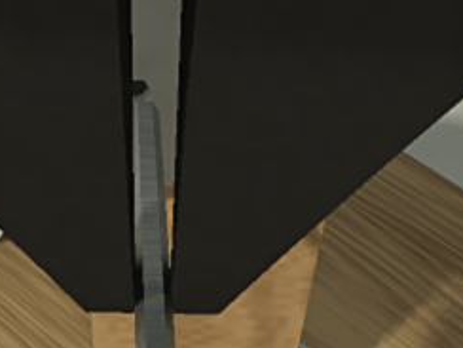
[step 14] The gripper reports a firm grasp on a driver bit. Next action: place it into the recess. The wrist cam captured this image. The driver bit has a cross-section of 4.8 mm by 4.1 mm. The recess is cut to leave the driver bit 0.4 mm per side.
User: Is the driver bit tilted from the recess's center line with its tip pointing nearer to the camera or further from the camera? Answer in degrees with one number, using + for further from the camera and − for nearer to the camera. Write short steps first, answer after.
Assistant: If it were straight, the driver bit would be seen about 31° from end-on
It's seen about 30° from end-on
Its back end leans 31 - 30 = 1° nearer to the camera, so its tip points further from the camera
=> 1
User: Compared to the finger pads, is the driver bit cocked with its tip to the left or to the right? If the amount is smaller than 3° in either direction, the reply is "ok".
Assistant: ok
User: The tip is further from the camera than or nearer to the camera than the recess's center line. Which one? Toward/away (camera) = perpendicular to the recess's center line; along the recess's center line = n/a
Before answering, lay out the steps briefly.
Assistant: Tip at (144, 111), recess at (136, 92)
Gap along the axis ≈ 9.3 mm
Pushed straight in, it lands at (145, 85)
Its miss has a component of 7.9 px nearer to the camera
Scale that way ≈ 4.76 px/mm
Offset = 7.9 / 4.76 = 1.7 mm
=> nearer
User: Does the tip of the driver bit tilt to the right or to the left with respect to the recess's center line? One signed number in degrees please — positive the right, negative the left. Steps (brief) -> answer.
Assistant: Tip at (144, 111)
50 mm back along its center line: (153, 312)
If it were straight, that would be at (138, 316)
The difference has a component of 15.2 px to the right
At about 8.1 px/mm, that's 15.2 / 8.1 = 1.9 mm
Its back end leans asin(1.9 / 50) = 2° that way, so its tip points to the left
=> -2
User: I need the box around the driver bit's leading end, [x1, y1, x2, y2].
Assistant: [131, 100, 158, 121]
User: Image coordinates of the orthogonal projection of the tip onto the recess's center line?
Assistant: (134, 118)
